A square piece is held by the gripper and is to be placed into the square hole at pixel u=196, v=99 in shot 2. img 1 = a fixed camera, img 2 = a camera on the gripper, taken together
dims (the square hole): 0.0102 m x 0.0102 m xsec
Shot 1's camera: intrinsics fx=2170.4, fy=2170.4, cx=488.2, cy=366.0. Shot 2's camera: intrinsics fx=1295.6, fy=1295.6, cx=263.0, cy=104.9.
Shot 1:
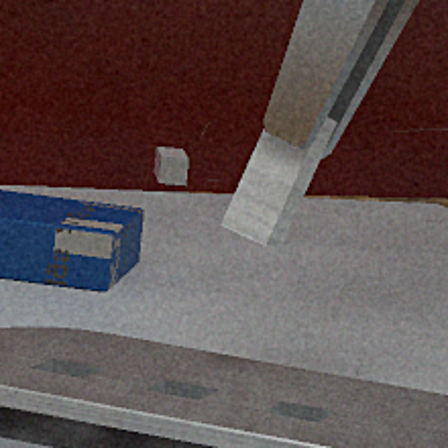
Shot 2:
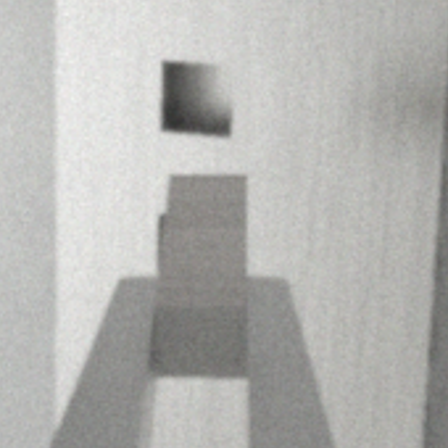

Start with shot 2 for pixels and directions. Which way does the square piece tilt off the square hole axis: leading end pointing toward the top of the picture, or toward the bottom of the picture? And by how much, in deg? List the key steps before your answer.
Leading end at (208,207)
20 mm back along its center line: (203,312)
If it were straight, that would be at (161,264)
The difference has a component of 49.1 px toward the bottom of the picture
At about 9.42 px/mm, that's 49.1 / 9.42 = 5.2 mm
Its tail end leans asin(5.2 / 20) = 15° that way, so its leading end points toward the top of the picture
Answer: up, 15°

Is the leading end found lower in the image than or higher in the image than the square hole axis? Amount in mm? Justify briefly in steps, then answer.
Leading end at (208,207), square hole at (196,99)
Gap along the axis ≈ 27.1 mm
Pushed straight in, it lands at (256,150)
Its miss has a component of 48.3 px toward the bottom of the picture
Scale that way ≈ 7.22 px/mm
Offset = 48.3 / 7.22 = 6.7 mm
Answer: lower, 6.7 mm

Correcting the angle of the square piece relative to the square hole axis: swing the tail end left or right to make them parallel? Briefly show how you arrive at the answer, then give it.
Leading end at (208,207)
20 mm back along its center line: (203,312)
If it were straight, that would be at (161,264)
The difference has a component of 38.8 px right
At about 9.65 px/mm, that's 38.8 / 9.65 = 4.0 mm
Its tail end leans asin(4.0 / 20) = 12° that way, so its leading end points left
Answer: left

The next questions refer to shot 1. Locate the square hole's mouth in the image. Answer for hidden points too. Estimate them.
(182,389)

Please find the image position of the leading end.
(250,238)

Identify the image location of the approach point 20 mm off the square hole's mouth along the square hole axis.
(194,277)

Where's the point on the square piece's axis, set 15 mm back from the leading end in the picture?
(285,160)

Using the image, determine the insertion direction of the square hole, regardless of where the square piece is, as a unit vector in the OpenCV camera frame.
[-0.13, 0.97, 0.20]

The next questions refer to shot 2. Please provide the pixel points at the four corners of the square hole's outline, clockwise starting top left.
(160,59), (234,65), (232,138), (159,132)

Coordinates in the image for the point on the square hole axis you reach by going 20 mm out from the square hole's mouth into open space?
(155,133)

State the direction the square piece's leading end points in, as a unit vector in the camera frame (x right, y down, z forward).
[-0.01, -0.46, 0.89]

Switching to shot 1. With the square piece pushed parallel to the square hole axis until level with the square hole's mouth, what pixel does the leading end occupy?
(233,387)
